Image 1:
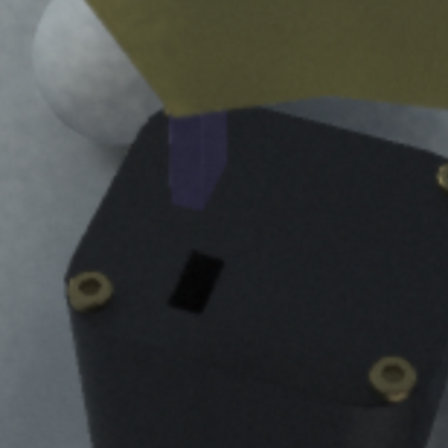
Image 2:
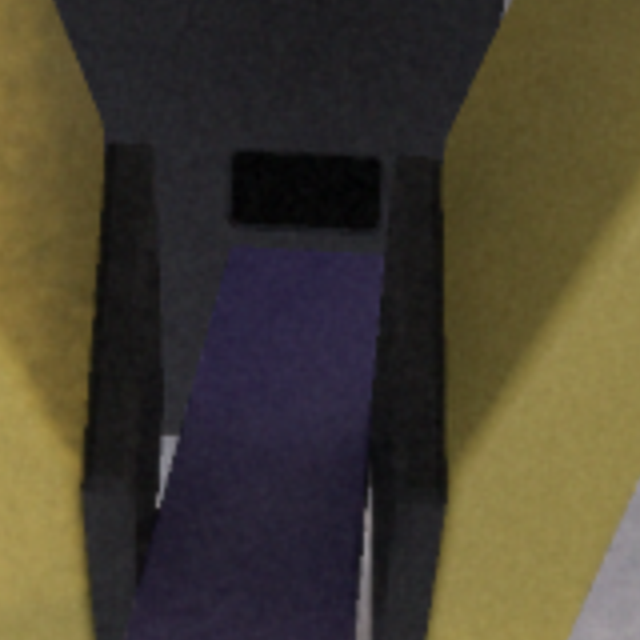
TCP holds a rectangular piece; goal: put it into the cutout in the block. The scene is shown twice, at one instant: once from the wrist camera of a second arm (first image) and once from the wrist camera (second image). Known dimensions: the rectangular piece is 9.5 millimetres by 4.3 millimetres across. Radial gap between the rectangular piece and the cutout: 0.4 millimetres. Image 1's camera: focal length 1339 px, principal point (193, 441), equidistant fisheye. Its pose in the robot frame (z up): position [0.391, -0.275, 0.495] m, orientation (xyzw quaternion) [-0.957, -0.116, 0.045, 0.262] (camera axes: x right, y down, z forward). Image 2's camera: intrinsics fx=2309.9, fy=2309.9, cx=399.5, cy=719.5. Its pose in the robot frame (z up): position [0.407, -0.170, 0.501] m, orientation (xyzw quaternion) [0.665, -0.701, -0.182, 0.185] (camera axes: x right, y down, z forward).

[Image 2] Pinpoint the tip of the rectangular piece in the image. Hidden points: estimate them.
(307, 281)
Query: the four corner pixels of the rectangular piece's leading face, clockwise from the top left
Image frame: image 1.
(198, 158), (223, 165), (200, 211), (175, 204)
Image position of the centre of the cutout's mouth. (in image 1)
(196, 281)
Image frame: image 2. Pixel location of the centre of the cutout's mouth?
(305, 192)
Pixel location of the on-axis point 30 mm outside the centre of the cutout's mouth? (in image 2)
(296, 350)
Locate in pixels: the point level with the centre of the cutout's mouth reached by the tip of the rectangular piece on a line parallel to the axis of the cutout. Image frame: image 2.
(313, 178)
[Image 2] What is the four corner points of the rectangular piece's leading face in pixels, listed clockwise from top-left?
(237, 250), (380, 259), (377, 313), (236, 304)
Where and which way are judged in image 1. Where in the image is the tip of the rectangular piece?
(199, 184)
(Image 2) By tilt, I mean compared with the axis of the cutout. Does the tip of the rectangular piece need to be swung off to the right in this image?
No.
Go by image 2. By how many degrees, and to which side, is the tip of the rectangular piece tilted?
2° to the right
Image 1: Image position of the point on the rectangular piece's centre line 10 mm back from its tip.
(198, 127)
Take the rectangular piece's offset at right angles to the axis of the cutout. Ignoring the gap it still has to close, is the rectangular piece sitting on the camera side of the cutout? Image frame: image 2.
Yes
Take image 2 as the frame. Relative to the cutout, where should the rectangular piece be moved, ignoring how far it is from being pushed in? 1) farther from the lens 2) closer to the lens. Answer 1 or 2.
1
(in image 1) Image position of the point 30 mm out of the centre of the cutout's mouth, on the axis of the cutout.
(191, 131)
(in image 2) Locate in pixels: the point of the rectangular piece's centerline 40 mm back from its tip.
(255, 576)
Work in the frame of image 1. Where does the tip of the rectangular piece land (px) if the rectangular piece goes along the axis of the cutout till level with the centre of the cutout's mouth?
(202, 285)
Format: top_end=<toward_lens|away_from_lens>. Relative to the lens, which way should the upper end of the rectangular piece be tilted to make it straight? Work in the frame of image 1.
top_end=toward_lens
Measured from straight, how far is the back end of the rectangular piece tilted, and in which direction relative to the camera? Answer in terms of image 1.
2°, away from the camera
